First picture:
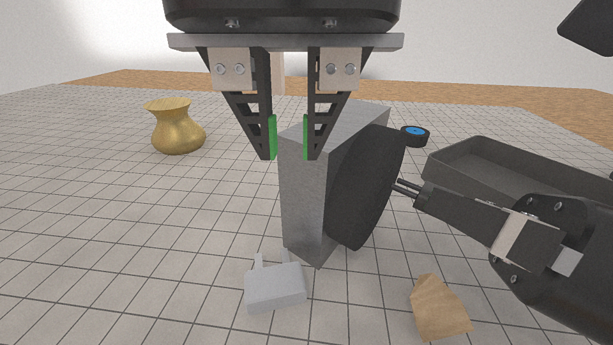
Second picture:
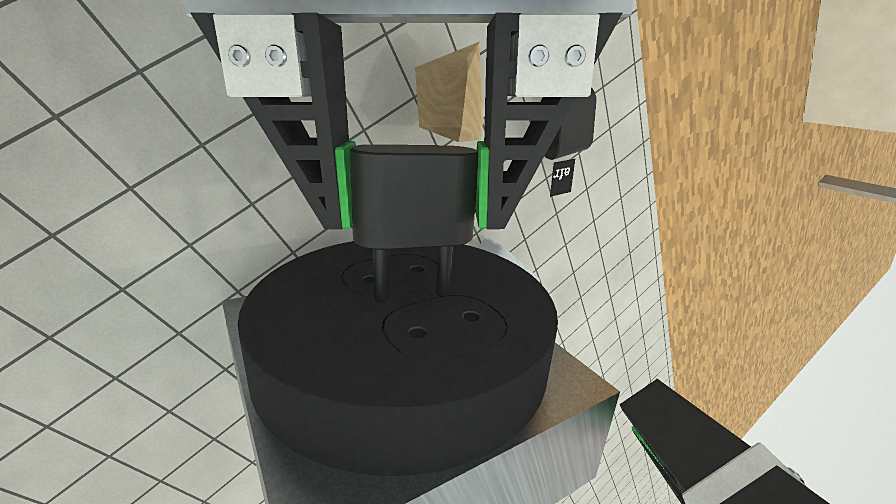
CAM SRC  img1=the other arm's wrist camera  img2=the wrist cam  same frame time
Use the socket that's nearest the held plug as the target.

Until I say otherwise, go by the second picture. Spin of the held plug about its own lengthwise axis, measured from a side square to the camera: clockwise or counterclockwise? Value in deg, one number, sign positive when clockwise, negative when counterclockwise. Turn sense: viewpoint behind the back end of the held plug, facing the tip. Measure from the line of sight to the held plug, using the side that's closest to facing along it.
-12
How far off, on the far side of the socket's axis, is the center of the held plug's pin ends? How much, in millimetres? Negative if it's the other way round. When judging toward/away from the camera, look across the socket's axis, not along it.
5
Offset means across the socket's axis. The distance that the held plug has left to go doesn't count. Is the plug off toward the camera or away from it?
away
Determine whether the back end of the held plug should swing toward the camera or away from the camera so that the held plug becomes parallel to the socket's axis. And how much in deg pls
Toward, 3°
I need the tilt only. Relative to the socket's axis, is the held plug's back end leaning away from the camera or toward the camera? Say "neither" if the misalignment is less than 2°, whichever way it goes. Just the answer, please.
Away
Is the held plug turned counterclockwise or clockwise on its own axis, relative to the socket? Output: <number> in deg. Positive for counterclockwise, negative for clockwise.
-16
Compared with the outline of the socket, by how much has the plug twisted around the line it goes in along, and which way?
Clockwise, 16°.
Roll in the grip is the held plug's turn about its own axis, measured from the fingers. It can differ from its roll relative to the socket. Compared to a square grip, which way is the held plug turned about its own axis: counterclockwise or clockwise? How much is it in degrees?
Counterclockwise, 16°
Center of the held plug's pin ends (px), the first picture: [394, 182]
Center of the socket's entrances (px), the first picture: [385, 173]
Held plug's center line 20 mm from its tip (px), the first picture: [421, 194]
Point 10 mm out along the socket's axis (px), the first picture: [399, 178]
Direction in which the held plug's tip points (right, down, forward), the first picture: [-0.79, -0.39, 0.48]
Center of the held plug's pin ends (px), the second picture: [412, 296]
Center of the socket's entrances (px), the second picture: [445, 323]
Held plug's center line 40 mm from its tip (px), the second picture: [416, 164]
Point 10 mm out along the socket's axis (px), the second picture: [447, 295]
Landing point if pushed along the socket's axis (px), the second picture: [412, 314]
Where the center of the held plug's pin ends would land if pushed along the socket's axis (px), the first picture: [386, 179]
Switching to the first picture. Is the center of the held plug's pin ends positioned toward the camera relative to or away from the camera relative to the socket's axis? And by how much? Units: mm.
Away, 10 mm
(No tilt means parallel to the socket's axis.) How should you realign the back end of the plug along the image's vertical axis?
Tilt it up
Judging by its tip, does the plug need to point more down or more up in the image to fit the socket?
down
